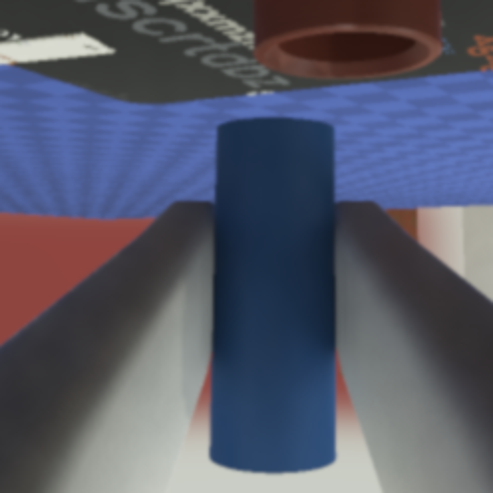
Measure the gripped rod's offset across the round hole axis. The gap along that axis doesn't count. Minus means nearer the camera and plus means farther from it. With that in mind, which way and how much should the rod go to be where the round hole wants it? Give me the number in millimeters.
-13 mm
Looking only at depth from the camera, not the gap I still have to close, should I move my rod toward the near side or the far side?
Toward the near side.
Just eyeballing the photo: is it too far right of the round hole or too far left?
It's too far left.
